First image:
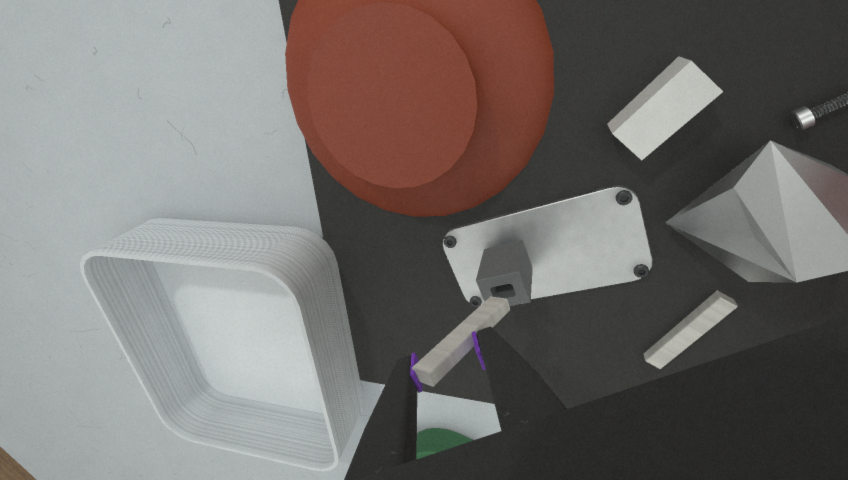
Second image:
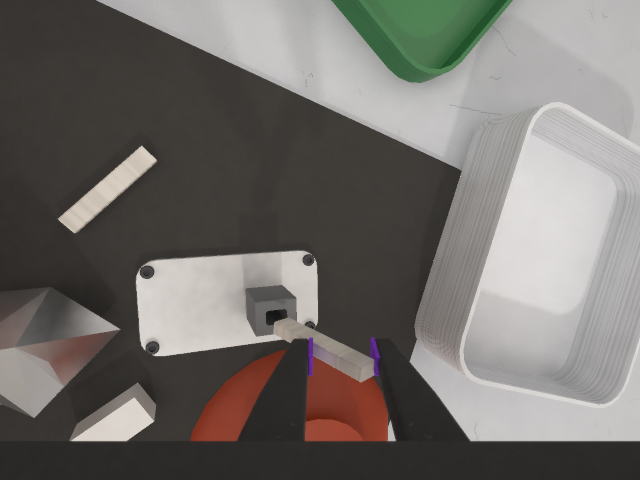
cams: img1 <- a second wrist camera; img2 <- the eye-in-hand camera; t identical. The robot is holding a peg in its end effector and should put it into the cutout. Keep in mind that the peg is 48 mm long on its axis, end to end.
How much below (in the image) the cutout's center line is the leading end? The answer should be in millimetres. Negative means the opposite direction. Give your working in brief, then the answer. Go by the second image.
Leading end at (281, 325), cutout at (276, 317)
Gap along the axis ≈ 9.7 mm
Pushed straight in, it lands at (276, 319)
Its miss has a component of 2.1 px down in the image
Scale that way ≈ 2.11 px/mm
Offset = 2.1 / 2.11 = 1.0 mm
Answer: 1.0

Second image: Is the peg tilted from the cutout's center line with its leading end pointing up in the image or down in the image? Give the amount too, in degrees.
up, 6 degrees

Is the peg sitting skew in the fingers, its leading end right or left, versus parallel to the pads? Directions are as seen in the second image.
left

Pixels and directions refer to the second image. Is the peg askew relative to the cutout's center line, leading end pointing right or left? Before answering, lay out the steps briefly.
Leading end at (281, 325)
30 mm back along its center line: (331, 351)
If it were straight, that would be at (301, 351)
The difference has a component of 33.6 px right
At about 2.54 px/mm, that's 33.6 / 2.54 = 13.2 mm
Its rear end leans asin(13.2 / 30) = 26° that way, so its leading end points left
Answer: left

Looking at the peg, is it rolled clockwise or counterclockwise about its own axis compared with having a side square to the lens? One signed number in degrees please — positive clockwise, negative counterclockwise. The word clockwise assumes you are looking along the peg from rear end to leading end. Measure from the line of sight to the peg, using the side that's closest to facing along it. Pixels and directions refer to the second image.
-34
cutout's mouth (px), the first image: (502, 291)
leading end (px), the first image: (499, 303)
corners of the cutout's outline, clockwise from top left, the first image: (489, 287), (511, 283), (516, 296), (494, 300)
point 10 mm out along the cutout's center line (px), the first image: (500, 305)
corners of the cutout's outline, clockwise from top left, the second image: (265, 311), (287, 308), (287, 323), (266, 325)
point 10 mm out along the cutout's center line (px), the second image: (281, 323)
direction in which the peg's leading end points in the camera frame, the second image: [-0.71, -0.19, 0.68]
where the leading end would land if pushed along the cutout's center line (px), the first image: (501, 290)

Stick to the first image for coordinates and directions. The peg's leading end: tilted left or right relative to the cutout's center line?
right

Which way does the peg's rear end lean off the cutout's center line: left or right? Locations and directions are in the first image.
left

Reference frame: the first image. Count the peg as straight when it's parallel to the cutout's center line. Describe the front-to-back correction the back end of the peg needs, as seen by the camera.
Leaning toward the camera

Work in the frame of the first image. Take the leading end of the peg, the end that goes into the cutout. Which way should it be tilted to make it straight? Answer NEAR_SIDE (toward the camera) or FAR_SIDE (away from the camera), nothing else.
FAR_SIDE
